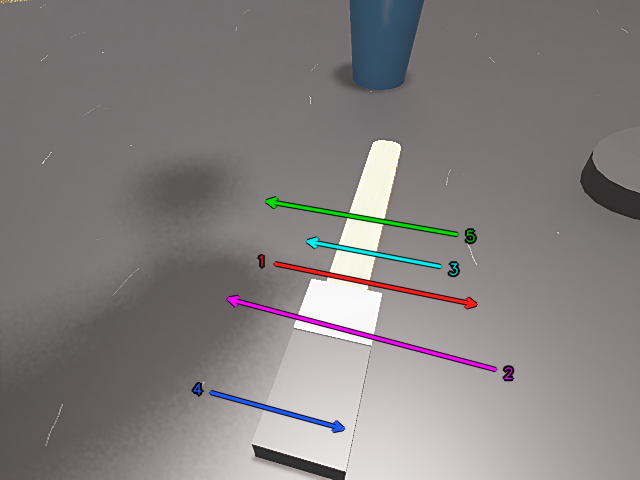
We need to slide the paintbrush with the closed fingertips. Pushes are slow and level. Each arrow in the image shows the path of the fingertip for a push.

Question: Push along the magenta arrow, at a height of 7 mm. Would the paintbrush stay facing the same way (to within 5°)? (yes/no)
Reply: no

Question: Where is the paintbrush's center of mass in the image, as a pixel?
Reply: (352, 272)
